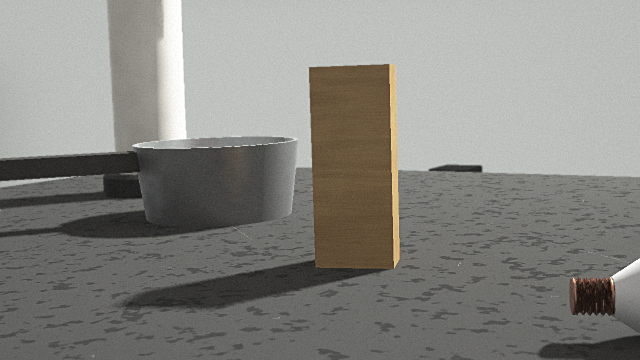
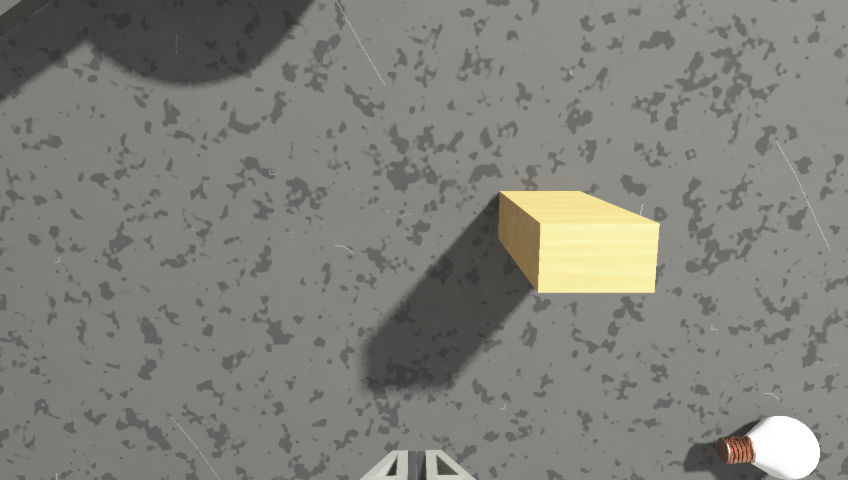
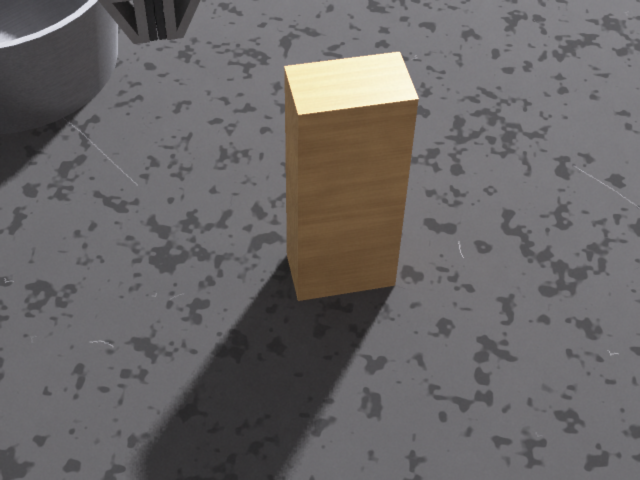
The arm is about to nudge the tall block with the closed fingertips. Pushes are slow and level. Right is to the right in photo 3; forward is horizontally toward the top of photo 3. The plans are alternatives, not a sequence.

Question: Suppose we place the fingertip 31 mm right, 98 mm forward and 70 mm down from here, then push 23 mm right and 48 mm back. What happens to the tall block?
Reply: It starts to tip over.

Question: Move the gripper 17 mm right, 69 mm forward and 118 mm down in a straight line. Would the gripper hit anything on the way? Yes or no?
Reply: Yes

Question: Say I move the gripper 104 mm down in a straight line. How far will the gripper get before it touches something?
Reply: All the way
